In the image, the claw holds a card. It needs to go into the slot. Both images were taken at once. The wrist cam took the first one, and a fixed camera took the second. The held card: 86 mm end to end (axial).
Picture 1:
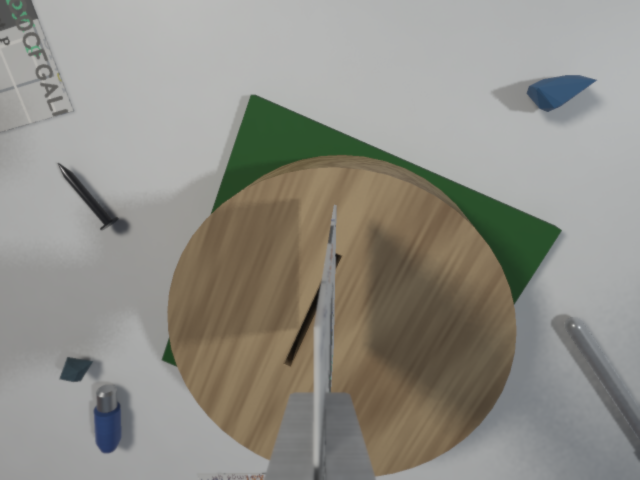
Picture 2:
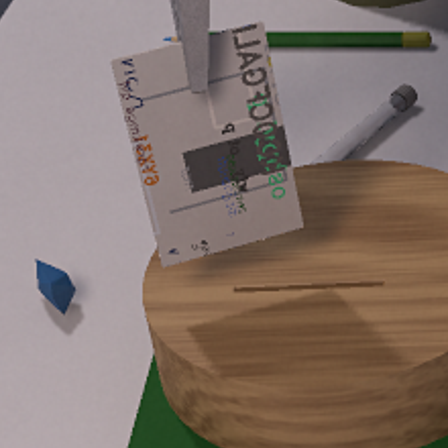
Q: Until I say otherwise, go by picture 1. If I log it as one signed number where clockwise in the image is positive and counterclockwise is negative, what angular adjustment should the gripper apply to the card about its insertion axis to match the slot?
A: 22°

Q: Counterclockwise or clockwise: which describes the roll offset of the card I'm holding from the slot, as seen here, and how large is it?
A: Counterclockwise, 22°.

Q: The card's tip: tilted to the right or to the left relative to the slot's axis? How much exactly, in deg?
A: 3° left

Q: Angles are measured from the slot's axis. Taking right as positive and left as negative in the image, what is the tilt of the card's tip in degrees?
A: -3°

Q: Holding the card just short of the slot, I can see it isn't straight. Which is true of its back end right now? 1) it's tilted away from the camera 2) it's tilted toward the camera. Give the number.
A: 2

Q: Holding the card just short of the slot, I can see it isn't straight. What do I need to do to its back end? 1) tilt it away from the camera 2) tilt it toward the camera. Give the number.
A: 1

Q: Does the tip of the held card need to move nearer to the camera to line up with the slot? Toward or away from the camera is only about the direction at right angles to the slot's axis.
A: No

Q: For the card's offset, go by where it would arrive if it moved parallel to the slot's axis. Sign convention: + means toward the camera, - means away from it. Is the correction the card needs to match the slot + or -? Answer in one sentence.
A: The correction is -.
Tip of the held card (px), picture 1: (333,279)
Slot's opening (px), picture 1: (311,313)
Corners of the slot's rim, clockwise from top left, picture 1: (334,253), (341,256), (290,367), (283,364)
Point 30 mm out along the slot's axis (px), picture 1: (299,353)
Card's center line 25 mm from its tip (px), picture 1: (331,311)
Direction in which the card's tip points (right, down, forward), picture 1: [0.06, -0.29, 0.96]
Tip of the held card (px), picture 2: (233,247)
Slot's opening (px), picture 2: (309,286)
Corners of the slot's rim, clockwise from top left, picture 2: (235,286), (383,280), (383,285), (234,291)
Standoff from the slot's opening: 0.0188 m
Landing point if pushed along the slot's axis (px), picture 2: (241,287)
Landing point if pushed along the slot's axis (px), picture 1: (337,261)

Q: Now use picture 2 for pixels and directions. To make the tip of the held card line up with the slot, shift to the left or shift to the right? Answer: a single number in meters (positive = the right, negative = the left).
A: 0.0249

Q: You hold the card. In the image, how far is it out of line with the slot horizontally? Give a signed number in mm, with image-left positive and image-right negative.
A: +24.9 mm
